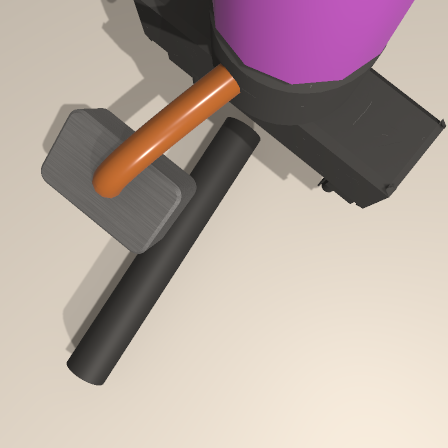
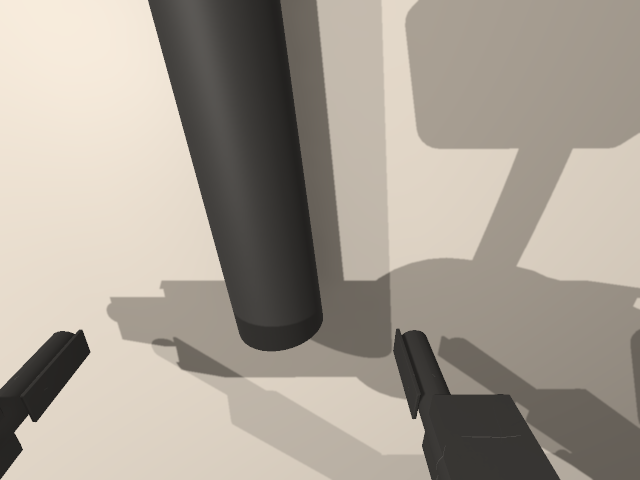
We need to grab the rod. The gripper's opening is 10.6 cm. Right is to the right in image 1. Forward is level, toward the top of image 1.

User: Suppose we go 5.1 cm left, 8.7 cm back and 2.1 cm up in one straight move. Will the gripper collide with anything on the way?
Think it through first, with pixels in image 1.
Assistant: Path of the gripper's tip: (263, 133) to (189, 254)
Height above the table: 1.8 cm to 3.8 cm
Nothing is in the way.
Answer: No
